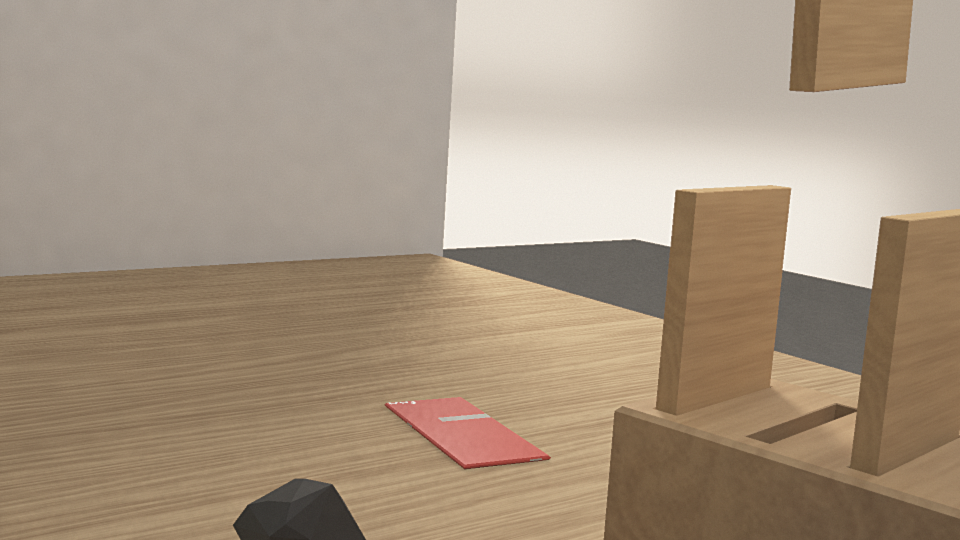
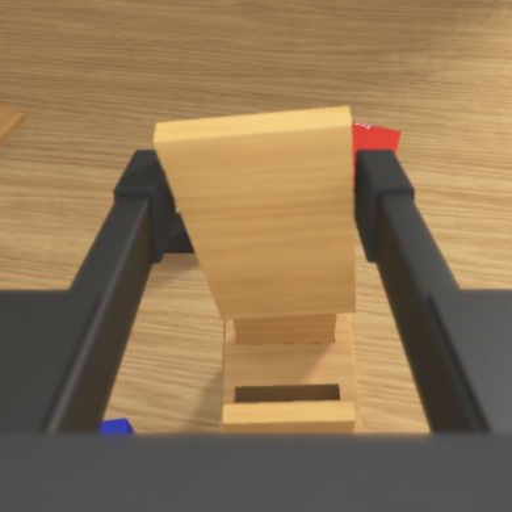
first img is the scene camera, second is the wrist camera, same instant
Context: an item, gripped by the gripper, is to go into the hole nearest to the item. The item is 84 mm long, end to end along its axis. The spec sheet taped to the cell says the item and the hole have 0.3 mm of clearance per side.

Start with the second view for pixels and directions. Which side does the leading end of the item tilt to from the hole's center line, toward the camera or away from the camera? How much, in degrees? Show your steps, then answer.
If it were straight, the item would be seen about 27° from end-on
It's seen about 27° from end-on
Its tail end leans 27 - 27 = 0°
Answer: 0°
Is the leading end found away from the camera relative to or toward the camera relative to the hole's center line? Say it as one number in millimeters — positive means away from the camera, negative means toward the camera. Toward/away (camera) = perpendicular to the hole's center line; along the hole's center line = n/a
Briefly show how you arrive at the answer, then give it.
The second view: leading end at (288,308), hole at (286,393)
The first view: leading end at (850,86), hole at (805,421)
Let g be the gap along the axis, d the offset away from the second view's camera, and s the offset to the right in the second view
s ≈ 0.9 mm
In the second view it looks 23.8 mm out along the axis: 0.33 g + 0.94 d = 23.8
In the first view it looks 71.9 mm out along the axis: 0.96 g + 0.13 d + 0.24 s = 71.9
Solving: g = 74.8 mm, d = -0.9 mm
Answer: -0.9
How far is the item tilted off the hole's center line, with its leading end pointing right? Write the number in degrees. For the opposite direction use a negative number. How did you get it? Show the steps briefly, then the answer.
Leading end at (288,308)
50 mm back along its center line: (269,215)
If it were straight, that would be at (286,214)
The difference has a component of 17.4 px left
At about 4.02 px/mm, that's 17.4 / 4.02 = 4.3 mm
Its tail end leans asin(4.3 / 50) = 5° that way, so its leading end points right
Answer: +5
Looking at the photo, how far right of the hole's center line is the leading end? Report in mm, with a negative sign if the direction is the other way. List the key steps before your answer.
Leading end at (288,308), hole at (286,393)
Gap along the axis ≈ 74.7 mm
Pushed straight in, it lands at (289,395)
Its miss has a component of 2.2 px right
Scale that way ≈ 2.5 px/mm
Offset = 2.2 / 2.5 = 0.9 mm
Answer: +0.9
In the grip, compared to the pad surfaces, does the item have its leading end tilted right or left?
right
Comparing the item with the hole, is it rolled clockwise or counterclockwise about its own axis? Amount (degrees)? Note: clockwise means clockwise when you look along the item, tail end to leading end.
0°
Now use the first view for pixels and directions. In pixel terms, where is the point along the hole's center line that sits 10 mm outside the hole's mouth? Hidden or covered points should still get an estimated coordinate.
(810,379)
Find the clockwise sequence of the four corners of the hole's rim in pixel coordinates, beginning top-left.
(743,435), (836,403), (860,409), (769,443)
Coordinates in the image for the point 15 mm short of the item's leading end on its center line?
(856,14)
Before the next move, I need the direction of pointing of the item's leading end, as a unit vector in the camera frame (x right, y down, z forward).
[0.00, 0.97, 0.23]
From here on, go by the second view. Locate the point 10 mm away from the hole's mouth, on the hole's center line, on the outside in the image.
(286,383)
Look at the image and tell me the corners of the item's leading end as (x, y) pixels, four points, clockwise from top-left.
(222,303), (354,296), (356,313), (221,320)
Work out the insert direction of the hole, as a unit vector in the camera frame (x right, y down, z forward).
[0.04, 0.70, 0.71]
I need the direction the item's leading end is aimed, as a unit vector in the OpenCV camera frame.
[0.12, 0.69, 0.71]
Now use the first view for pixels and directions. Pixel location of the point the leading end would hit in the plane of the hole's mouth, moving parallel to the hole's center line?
(811,422)
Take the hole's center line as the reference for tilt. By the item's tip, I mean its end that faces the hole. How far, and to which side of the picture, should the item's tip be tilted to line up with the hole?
2° to the left
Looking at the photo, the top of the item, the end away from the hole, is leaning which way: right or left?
left
